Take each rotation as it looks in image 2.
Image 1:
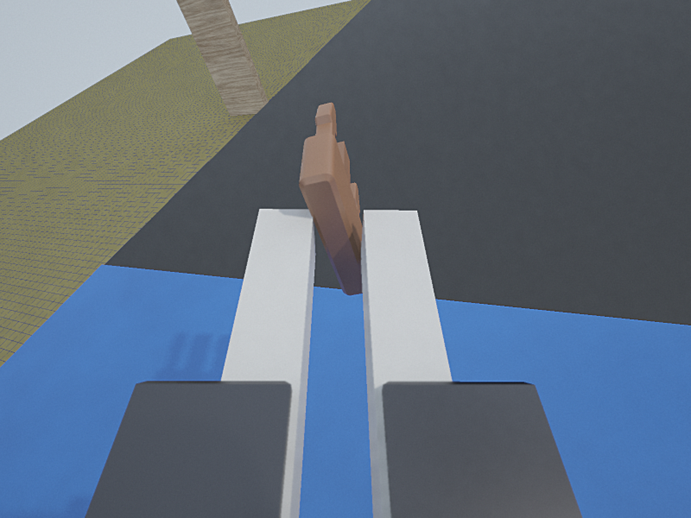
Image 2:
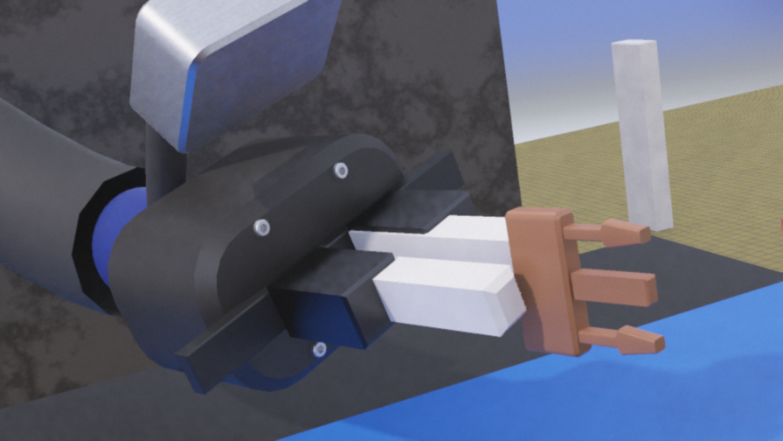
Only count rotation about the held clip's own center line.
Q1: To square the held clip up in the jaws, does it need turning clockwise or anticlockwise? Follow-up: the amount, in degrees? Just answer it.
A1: anticlockwise, 15.6 degrees
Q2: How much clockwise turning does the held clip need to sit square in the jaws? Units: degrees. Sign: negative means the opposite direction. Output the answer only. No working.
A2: -15.6
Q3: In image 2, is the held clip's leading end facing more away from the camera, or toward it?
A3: toward
